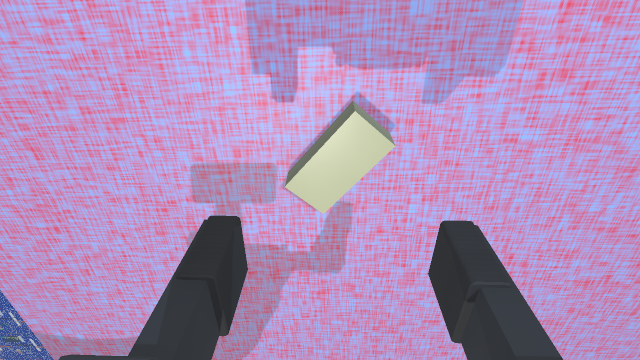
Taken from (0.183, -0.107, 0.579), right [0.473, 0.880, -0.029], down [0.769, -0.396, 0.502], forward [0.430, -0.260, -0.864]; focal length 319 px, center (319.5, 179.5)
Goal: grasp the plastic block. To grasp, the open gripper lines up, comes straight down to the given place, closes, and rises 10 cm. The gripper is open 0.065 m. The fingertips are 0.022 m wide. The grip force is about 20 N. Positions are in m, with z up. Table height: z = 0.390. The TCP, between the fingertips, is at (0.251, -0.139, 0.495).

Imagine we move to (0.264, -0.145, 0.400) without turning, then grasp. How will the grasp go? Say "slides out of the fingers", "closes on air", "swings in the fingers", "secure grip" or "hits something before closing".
secure grip

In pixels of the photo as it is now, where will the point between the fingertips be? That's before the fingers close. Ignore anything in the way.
(337, 160)

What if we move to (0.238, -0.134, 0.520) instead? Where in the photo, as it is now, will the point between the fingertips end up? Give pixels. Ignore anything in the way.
(335, 272)

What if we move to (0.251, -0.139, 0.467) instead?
(337, 200)

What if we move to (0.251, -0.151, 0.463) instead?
(314, 205)

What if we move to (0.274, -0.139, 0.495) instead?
(366, 289)

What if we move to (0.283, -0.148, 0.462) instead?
(351, 251)

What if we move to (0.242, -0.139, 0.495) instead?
(327, 230)

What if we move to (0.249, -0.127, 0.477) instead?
(366, 200)
